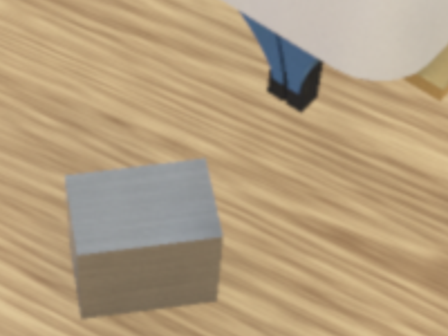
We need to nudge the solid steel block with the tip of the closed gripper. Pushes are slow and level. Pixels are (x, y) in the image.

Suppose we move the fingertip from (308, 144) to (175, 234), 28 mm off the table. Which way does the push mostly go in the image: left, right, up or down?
left

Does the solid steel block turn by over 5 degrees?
Yes.
